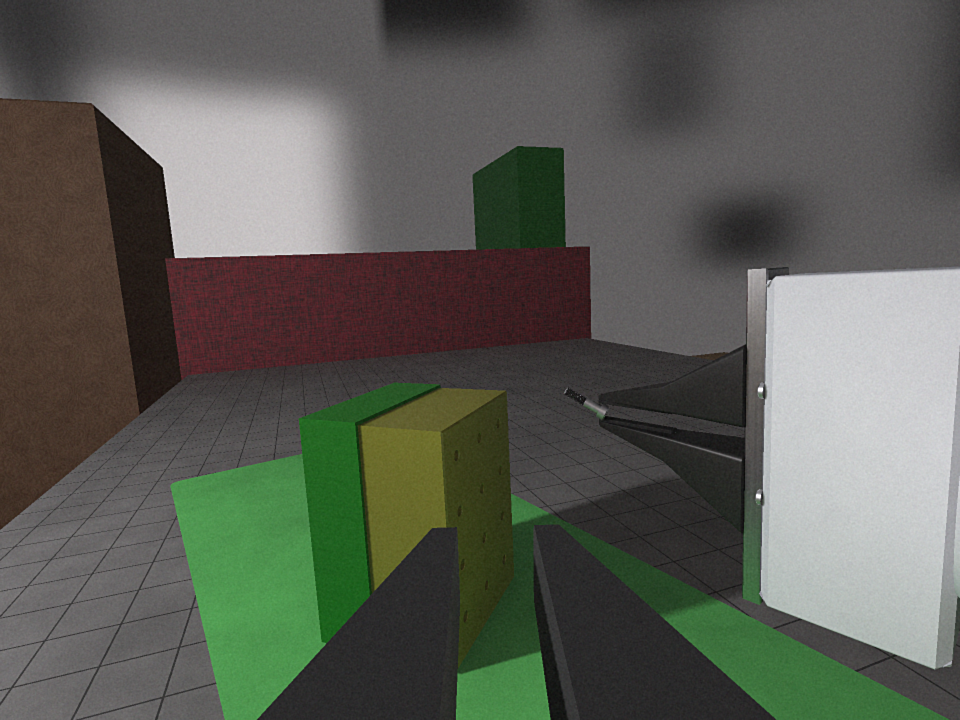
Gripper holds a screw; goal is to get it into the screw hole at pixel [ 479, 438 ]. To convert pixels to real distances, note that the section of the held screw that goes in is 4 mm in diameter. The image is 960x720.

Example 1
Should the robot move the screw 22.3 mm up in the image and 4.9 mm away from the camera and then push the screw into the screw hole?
Not yet. That move goes the wrong way. Swing the screw's tail end 27° up in the image and 8° towards the camera, pivoting on its leading end. Shift the screw 22.3 mm down in the image and 4.9 mm away from the camera. Then guide it straight in.
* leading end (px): (565, 390)
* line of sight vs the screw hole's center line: 68°
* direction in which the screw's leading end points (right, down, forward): [-0.84, -0.48, 0.27]
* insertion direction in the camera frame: [-0.92, -0.02, 0.38]
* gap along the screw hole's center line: 39.1 mm
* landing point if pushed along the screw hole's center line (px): (478, 387)
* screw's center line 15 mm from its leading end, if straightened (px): (602, 392)
